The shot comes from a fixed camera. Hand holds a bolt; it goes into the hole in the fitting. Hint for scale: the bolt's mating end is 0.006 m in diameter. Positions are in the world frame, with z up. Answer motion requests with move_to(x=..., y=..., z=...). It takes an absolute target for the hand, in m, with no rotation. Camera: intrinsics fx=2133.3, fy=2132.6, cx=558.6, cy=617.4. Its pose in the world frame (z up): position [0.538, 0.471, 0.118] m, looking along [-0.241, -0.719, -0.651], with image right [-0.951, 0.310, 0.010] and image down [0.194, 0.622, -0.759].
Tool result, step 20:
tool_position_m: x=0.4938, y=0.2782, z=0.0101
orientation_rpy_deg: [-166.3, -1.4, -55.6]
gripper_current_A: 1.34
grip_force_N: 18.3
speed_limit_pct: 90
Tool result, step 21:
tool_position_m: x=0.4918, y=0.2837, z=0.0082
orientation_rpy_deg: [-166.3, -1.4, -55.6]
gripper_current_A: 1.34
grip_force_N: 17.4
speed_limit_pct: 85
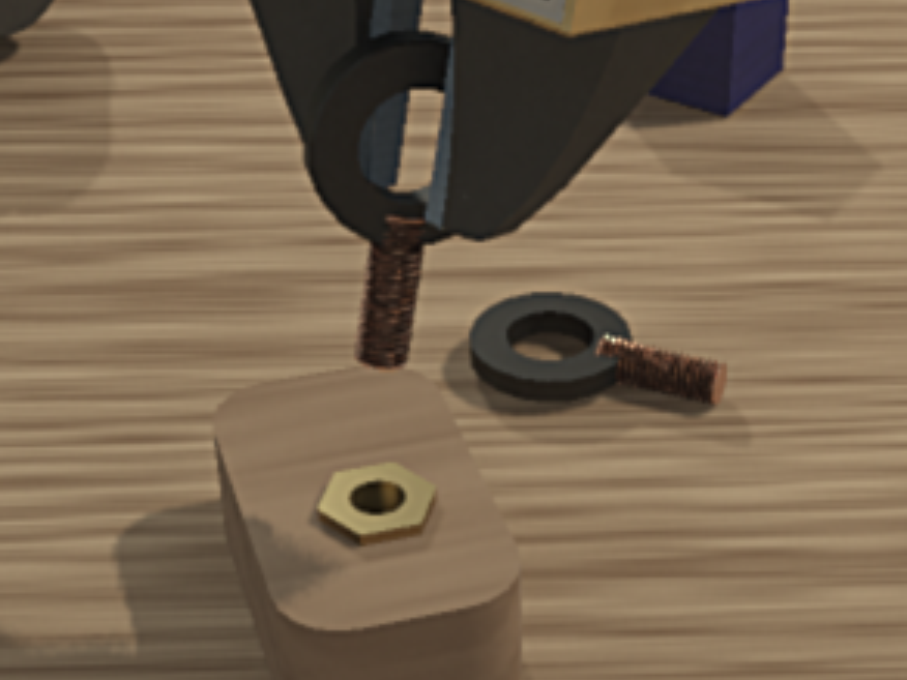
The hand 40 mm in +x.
move_to(x=0.5318, y=0.2837, z=0.0082)

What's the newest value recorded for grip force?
17.4 N

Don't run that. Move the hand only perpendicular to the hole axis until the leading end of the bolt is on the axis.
move_to(x=0.4930, y=0.2841, z=0.0082)
